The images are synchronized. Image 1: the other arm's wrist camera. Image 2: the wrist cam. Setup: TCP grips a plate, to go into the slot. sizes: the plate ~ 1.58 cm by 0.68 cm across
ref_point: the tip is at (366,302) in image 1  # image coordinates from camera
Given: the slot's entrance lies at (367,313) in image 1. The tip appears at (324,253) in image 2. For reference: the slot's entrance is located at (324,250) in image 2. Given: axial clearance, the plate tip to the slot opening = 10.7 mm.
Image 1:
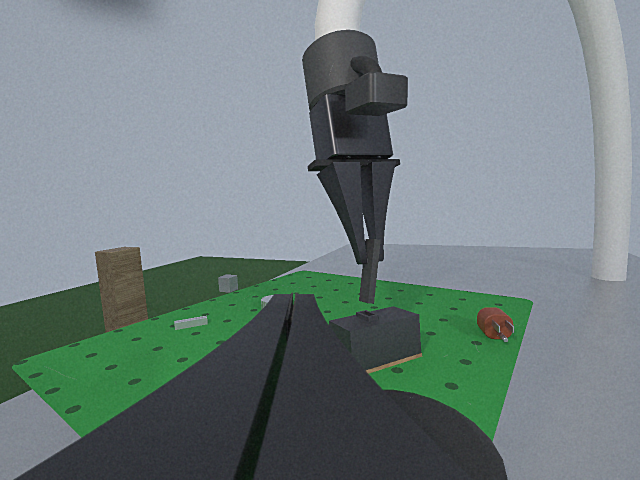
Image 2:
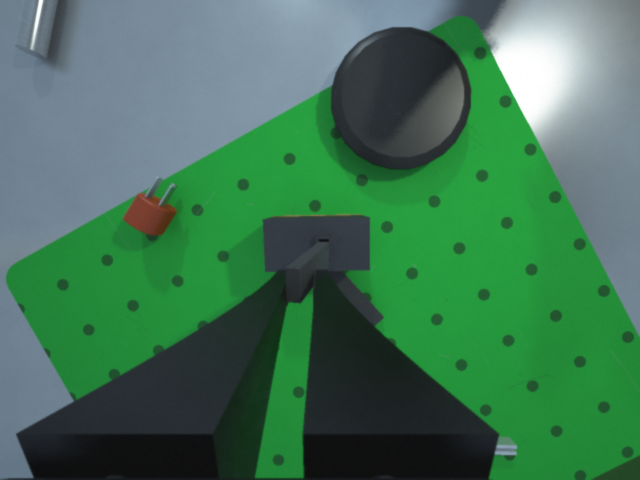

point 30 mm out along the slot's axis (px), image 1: (365,282)
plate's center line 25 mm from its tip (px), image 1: (369,276)
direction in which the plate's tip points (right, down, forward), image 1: [-0.11, 0.99, -0.06]
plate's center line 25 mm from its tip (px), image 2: (314,263)
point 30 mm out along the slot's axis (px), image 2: (324,259)
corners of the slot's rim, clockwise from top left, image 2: (318,239), (328,239), (329,261), (319,261)
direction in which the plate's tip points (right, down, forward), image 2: [0.24, -0.15, 0.96]
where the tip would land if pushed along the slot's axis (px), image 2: (324,250)
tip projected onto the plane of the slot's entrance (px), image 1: (367,313)
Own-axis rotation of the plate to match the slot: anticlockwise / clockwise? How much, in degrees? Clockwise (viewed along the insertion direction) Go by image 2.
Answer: 1° anticlockwise
